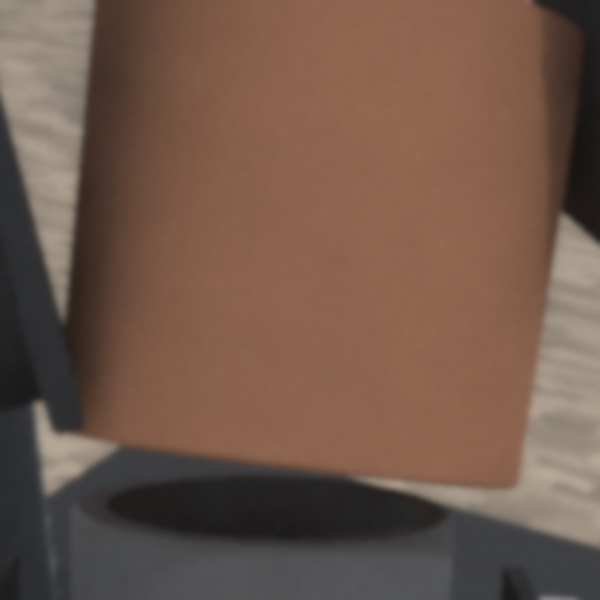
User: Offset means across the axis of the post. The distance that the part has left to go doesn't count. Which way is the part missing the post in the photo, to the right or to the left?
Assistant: It's missing it to the right.
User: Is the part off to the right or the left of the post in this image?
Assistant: The right
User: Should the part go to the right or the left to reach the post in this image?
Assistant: The left
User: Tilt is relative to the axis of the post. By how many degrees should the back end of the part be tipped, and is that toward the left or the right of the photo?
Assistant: 5°, toward the left.
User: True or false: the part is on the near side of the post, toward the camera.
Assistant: True
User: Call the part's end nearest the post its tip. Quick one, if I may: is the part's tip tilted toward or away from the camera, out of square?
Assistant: Toward
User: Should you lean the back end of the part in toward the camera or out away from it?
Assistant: toward
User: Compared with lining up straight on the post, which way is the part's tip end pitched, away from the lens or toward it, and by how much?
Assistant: Toward the lens, 7°
